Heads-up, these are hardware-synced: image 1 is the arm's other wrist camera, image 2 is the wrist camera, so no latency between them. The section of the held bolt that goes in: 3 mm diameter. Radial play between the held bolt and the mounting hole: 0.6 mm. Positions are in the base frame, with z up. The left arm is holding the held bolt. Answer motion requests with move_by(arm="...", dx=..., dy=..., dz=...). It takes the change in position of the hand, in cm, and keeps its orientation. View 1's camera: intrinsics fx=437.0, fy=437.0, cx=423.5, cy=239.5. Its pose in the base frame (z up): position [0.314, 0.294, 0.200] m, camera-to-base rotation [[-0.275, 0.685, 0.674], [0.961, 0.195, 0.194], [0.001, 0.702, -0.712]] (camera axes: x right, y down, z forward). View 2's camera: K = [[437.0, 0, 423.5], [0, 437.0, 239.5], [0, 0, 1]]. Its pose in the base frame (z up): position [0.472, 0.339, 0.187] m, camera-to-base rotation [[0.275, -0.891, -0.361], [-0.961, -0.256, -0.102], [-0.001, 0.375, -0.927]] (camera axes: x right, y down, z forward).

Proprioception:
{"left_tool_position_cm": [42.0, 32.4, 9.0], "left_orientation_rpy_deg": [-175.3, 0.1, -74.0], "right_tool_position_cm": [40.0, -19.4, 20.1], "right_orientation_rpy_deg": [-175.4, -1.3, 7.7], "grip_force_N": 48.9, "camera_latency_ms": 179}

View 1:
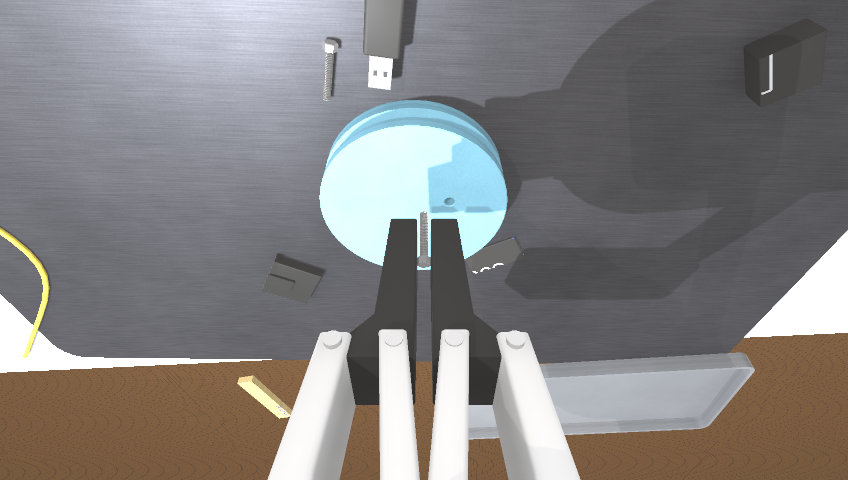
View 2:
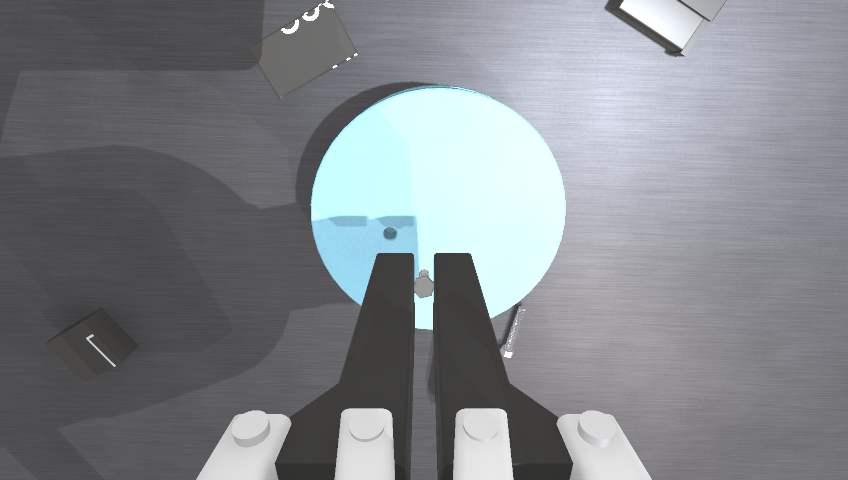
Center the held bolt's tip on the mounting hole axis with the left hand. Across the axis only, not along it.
move_by(arm="left", dx=0.3, dy=1.2, dz=0.0)
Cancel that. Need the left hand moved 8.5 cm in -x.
move_by(arm="left", dx=-8.5, dy=0.0, dz=0.0)
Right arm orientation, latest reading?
[-175.4, -1.3, 7.7]
